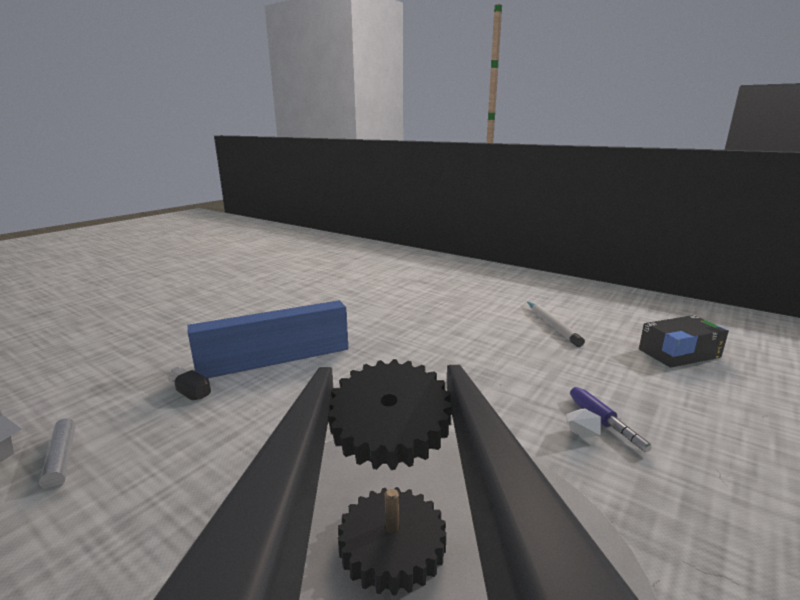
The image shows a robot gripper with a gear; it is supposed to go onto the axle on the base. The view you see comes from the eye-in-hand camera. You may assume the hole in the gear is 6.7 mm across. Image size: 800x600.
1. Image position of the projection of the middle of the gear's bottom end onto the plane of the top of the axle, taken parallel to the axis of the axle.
[391, 492]
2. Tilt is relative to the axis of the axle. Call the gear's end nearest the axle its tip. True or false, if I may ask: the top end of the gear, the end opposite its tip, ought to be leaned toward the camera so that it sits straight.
False
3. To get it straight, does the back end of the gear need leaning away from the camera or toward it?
Away from the camera
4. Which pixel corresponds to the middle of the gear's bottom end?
[390, 418]
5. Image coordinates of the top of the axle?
[391, 492]
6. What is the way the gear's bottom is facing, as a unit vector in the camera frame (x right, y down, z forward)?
[0.05, 0.83, 0.55]
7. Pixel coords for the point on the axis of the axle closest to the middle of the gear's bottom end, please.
[390, 418]
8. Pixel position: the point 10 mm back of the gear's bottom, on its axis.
[389, 400]
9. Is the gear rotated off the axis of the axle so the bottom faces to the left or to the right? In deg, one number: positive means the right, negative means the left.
3
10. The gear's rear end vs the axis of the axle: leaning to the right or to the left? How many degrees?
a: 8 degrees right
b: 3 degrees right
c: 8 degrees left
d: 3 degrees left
d
